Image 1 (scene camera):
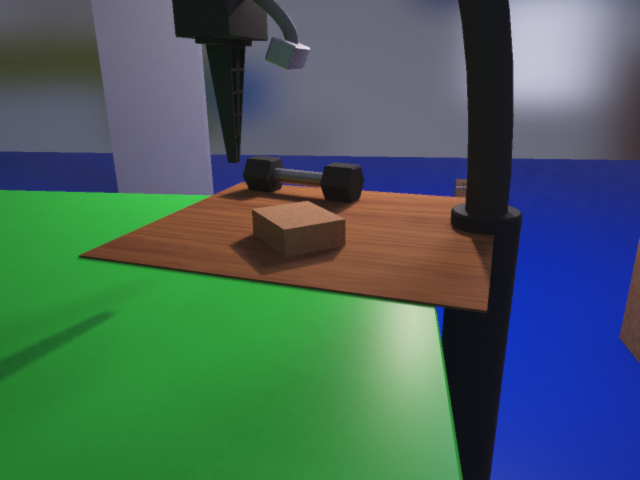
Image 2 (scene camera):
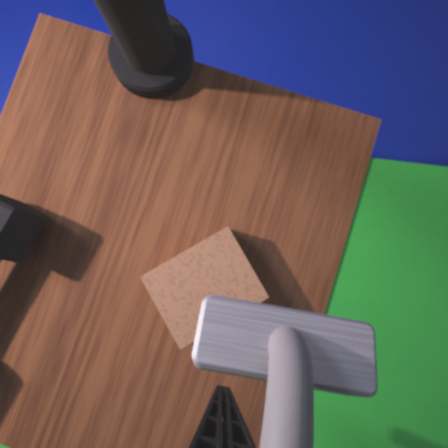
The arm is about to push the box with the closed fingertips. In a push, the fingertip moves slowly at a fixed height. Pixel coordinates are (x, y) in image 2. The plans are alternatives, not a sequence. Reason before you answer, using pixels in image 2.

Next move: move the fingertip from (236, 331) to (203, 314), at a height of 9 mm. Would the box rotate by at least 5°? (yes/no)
Center of mass: (205, 285)
Looking along the push, its line passes 28 mm left of the center of mass.
Pushing on the left turns it clockwise.
Answer: yes

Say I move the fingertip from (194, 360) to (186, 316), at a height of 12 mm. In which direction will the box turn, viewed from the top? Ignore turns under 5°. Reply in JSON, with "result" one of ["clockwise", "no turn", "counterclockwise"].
Center of mass: (205, 285)
Looking along the push, its line passes 26 mm left of the center of mass.
Pushing on the left turns it clockwise.
Answer: {"result": "clockwise"}
